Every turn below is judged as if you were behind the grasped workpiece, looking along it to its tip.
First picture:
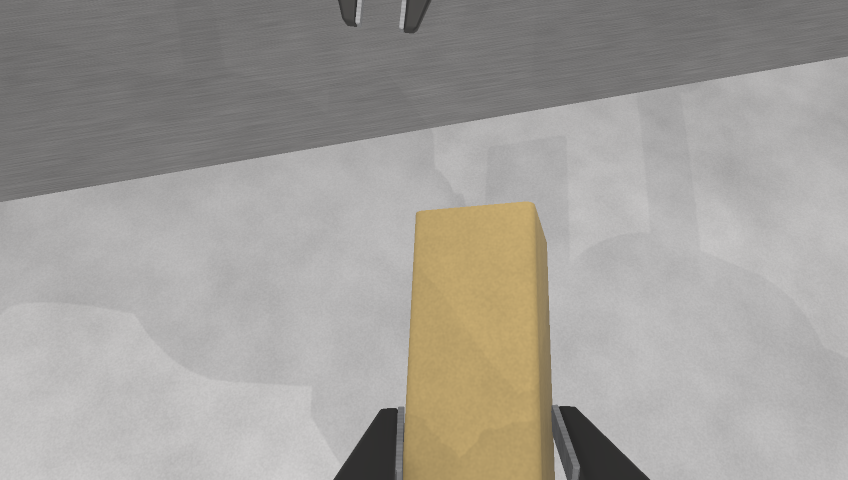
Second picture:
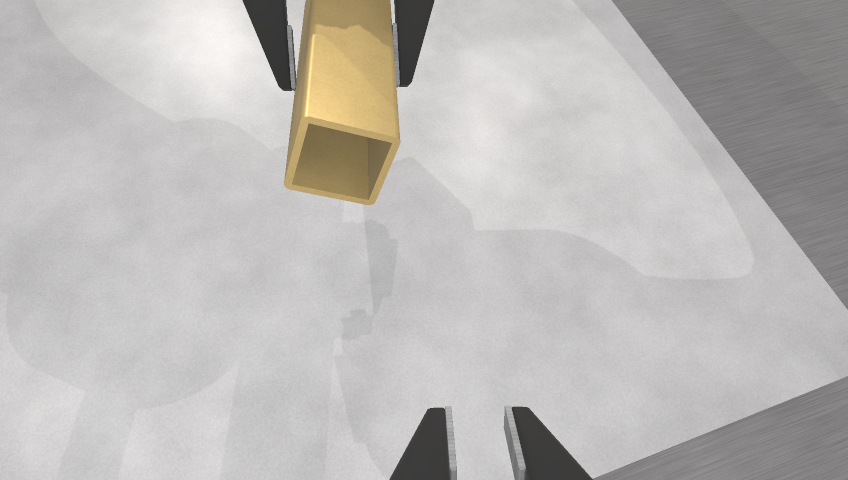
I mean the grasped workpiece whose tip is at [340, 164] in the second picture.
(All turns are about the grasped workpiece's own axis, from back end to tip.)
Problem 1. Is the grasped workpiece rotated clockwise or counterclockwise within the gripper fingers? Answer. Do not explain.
counterclockwise
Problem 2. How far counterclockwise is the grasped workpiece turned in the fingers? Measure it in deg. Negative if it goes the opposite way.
17
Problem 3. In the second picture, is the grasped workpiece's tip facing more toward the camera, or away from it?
toward
